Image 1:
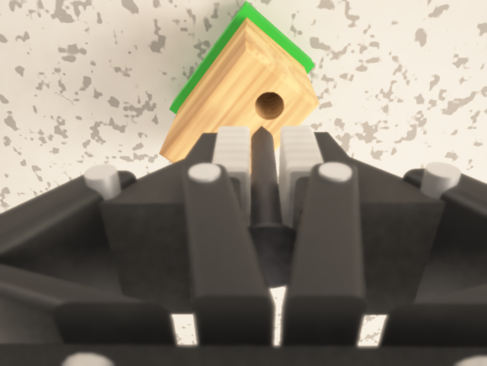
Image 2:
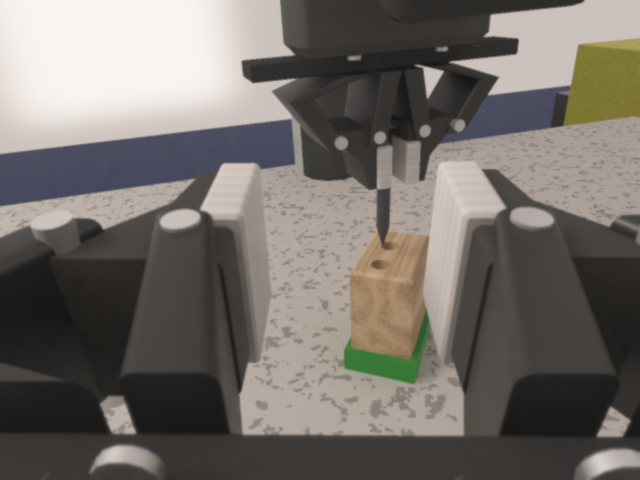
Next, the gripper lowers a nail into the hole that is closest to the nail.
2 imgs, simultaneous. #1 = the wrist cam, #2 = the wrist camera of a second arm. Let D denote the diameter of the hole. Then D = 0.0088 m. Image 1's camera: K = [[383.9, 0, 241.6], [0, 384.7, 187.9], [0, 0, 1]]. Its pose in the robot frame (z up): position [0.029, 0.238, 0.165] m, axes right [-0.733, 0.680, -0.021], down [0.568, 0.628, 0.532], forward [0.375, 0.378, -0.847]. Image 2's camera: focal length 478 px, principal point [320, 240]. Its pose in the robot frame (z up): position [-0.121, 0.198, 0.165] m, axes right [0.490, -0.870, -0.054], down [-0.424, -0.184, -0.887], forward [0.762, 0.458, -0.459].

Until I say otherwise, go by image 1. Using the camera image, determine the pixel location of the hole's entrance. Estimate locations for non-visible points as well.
[269, 106]

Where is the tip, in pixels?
[261, 127]

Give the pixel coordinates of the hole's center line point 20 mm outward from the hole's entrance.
[272, 133]

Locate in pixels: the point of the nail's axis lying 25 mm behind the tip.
[263, 168]

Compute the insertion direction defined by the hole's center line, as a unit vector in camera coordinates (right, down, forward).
[0.02, -0.53, 0.85]

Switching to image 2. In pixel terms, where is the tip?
[382, 244]

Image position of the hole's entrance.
[380, 264]

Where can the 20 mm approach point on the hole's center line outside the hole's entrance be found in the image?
[380, 224]

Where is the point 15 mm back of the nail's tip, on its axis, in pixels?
[383, 214]

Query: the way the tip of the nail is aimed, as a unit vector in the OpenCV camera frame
[0.04, 0.88, 0.48]

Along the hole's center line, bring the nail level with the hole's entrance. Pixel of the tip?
[382, 260]

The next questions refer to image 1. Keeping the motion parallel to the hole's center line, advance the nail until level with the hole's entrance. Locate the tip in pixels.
[260, 116]

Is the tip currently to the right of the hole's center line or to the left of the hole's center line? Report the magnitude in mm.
left, 2.8 mm

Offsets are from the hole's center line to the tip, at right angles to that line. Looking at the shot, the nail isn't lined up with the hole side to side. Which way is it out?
Left

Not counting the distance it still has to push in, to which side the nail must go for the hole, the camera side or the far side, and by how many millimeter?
To the camera side, 2.9 mm.

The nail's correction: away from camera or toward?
Toward the camera.

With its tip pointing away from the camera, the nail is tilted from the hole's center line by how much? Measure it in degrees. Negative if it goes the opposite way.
1

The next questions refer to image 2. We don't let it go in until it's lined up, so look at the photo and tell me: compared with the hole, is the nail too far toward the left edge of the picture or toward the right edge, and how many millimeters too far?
Toward the right edge, 0.9 mm

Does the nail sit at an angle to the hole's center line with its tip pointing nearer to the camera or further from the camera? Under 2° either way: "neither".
neither
